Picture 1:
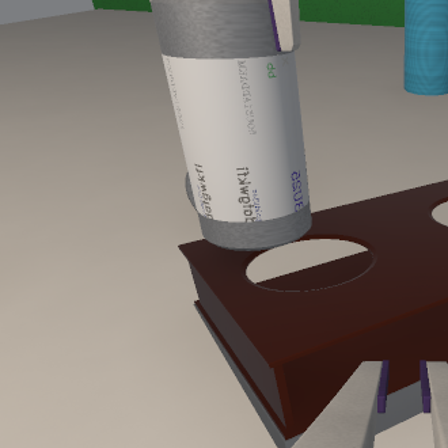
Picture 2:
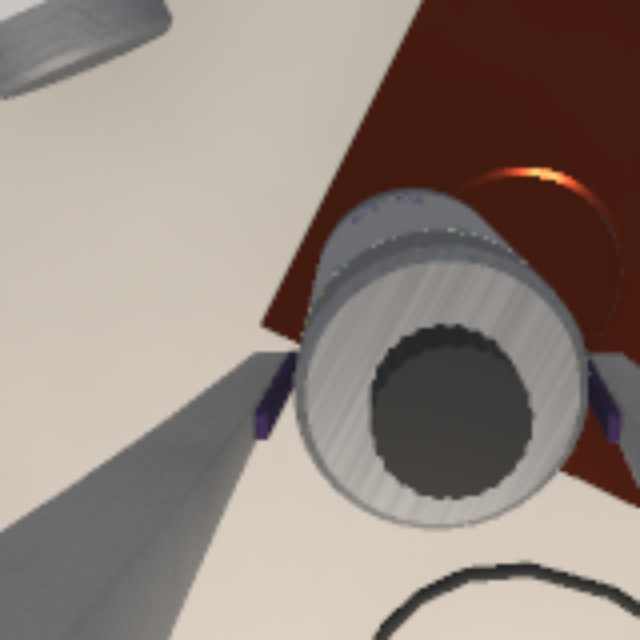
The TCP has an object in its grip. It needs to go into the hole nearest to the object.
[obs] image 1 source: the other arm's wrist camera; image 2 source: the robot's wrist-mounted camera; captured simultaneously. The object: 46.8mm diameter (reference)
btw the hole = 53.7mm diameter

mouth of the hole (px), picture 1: (310, 259)
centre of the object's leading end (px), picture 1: (258, 230)
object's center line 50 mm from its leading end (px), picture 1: (239, 110)
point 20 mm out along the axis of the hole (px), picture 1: (303, 214)
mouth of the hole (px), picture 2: (519, 278)
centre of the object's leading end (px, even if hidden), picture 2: (411, 280)
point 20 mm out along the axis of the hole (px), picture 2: (529, 295)
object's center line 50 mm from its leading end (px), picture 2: (426, 332)
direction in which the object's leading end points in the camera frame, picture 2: [-0.10, -0.21, 0.97]
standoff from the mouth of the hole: 9 mm
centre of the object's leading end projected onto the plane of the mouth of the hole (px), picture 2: (411, 274)
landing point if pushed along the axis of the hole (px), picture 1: (262, 248)
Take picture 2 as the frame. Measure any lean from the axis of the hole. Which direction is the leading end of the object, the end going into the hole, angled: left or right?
left
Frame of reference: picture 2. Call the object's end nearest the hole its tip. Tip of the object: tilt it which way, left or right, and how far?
3° to the right
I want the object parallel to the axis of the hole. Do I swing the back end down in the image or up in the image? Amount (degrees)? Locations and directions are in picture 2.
0°
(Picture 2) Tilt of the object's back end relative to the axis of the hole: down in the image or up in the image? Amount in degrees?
0°
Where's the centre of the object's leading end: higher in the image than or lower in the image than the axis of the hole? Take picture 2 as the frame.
higher
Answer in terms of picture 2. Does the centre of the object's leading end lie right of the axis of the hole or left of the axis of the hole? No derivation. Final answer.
left
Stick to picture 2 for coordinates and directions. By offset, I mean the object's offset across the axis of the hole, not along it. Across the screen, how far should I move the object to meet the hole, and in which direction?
28 mm to the right
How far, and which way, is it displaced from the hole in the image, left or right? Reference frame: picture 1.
19 mm left
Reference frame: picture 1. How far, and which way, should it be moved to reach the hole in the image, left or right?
19 mm right
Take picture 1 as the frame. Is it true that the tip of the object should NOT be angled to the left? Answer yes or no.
yes
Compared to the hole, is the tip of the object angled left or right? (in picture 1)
Left.
